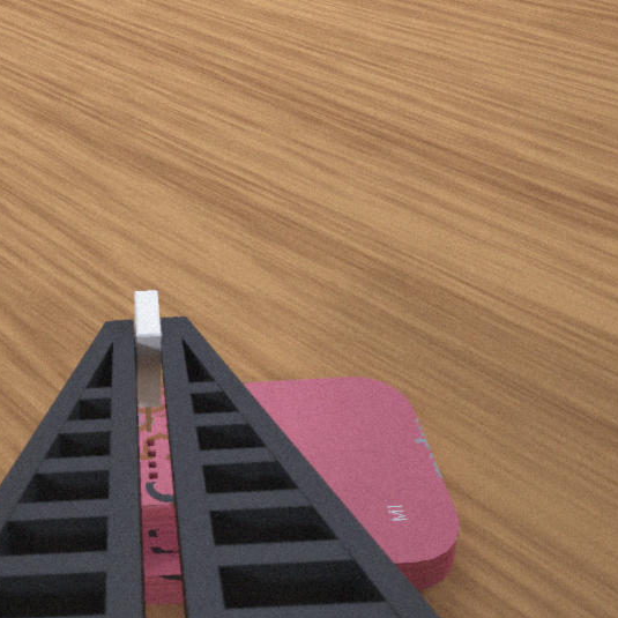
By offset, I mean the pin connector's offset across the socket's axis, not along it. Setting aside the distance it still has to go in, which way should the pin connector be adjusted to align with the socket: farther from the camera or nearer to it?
Farther
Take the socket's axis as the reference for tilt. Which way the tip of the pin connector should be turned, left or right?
It should be turned to the right.
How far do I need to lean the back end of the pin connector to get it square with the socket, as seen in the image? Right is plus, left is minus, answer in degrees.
-2°
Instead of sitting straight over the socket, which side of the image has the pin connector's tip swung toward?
Left
